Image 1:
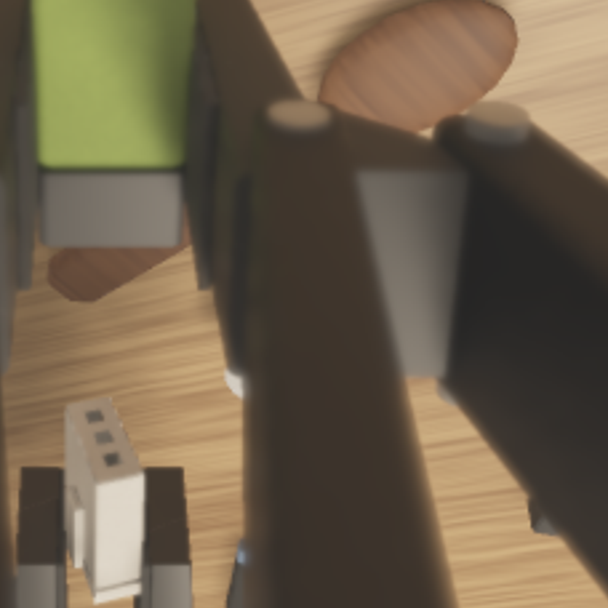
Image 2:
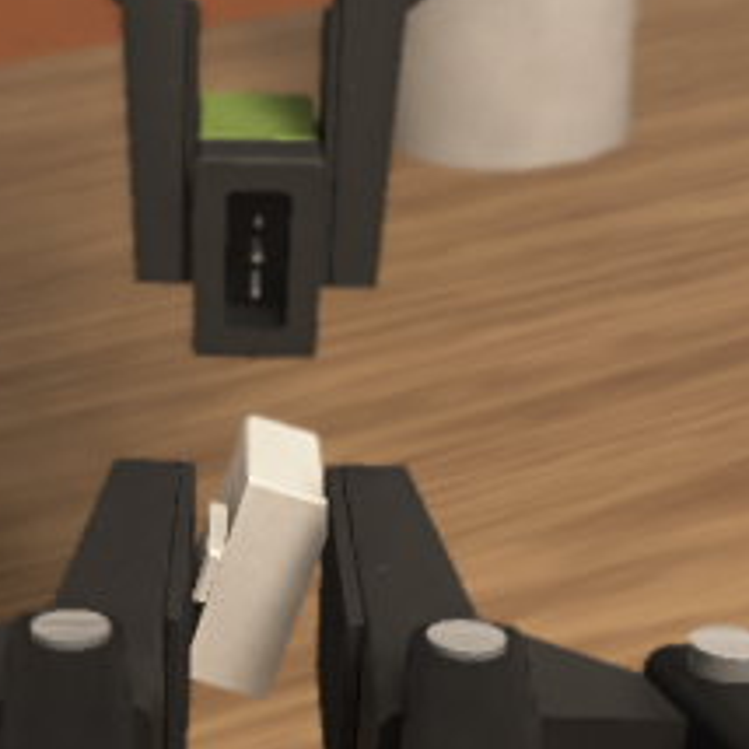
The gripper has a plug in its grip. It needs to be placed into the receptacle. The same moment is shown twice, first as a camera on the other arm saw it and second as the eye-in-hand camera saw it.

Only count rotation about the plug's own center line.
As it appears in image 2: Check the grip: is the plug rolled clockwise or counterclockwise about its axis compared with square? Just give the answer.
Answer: clockwise
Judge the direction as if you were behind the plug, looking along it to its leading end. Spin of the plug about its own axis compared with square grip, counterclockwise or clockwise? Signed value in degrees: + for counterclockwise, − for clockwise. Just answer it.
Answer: -17
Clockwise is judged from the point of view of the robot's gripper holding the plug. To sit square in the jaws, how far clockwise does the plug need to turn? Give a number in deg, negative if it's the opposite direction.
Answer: -17
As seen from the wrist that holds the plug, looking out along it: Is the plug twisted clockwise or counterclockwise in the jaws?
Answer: clockwise
